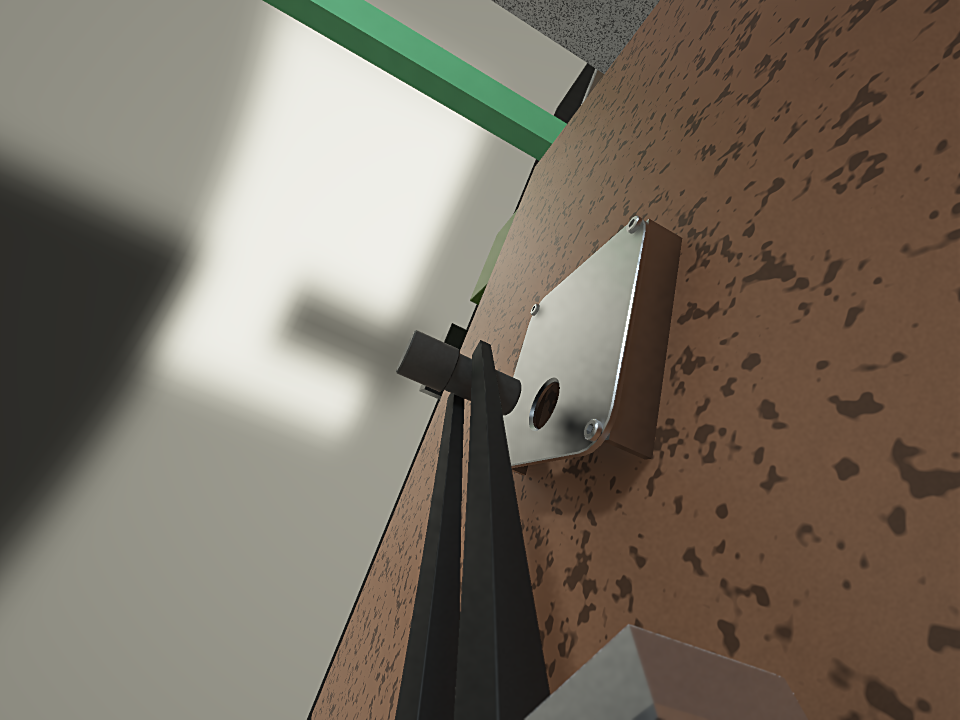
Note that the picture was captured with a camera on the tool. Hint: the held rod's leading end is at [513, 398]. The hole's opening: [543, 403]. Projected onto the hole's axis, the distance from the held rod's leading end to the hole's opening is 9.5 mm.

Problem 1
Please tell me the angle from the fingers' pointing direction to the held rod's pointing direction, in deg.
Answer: 90

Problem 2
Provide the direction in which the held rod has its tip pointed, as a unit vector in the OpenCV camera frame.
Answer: [0.89, 0.40, 0.21]

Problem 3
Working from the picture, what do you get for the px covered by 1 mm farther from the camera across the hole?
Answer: 1.1

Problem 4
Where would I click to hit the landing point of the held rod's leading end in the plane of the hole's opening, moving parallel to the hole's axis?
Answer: [534, 407]

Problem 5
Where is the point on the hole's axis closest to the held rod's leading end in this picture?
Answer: [521, 393]

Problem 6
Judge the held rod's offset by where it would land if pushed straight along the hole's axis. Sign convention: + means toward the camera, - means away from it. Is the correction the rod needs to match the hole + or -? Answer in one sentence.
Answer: The correction is +.

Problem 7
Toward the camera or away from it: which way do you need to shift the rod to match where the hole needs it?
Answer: Toward

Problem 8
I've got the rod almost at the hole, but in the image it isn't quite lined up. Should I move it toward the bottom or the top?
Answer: top

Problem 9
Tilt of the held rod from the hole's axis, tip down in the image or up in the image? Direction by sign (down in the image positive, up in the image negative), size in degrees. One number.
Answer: 0
